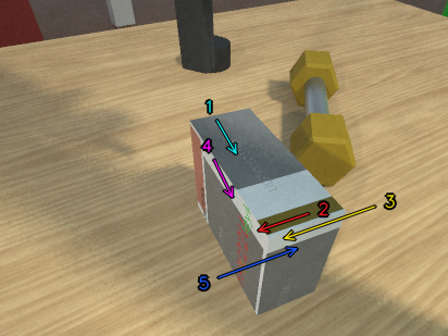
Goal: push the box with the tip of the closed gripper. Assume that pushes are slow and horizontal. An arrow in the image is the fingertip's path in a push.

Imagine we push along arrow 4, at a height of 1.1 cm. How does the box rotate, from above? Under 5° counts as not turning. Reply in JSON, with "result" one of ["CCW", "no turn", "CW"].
{"result": "no turn"}
